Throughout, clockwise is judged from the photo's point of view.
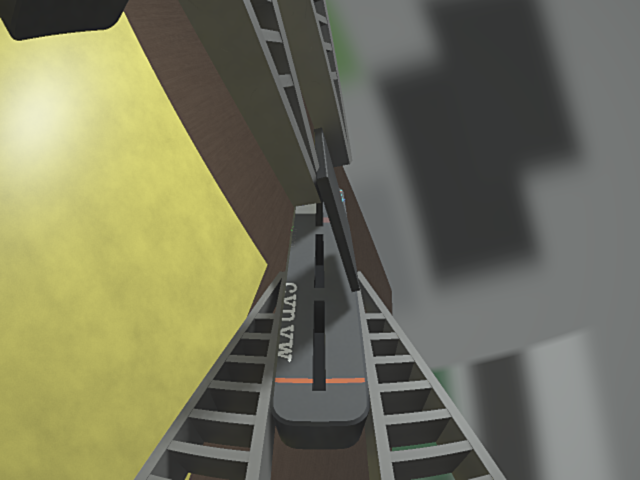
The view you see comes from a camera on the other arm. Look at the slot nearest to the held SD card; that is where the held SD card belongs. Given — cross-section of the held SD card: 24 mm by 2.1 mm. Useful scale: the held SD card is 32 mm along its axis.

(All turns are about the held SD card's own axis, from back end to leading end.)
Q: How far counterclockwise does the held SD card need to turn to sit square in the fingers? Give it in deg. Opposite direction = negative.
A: -17
